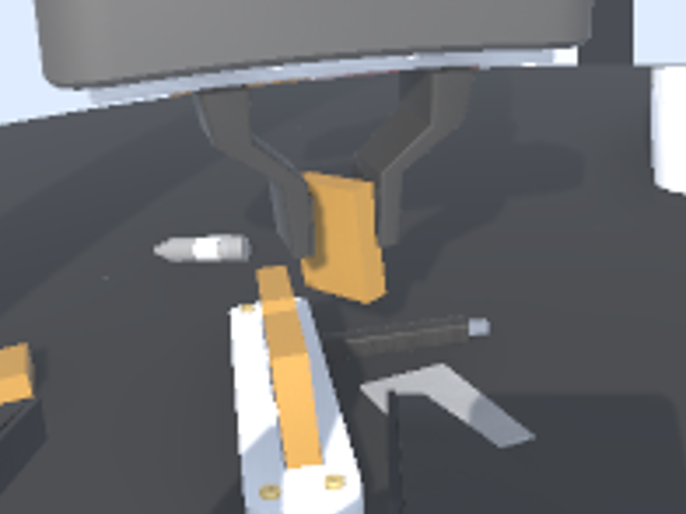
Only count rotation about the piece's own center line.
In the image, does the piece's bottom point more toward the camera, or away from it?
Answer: away

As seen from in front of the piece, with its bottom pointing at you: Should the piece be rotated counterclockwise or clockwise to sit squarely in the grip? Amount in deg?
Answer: counterclockwise, 29°
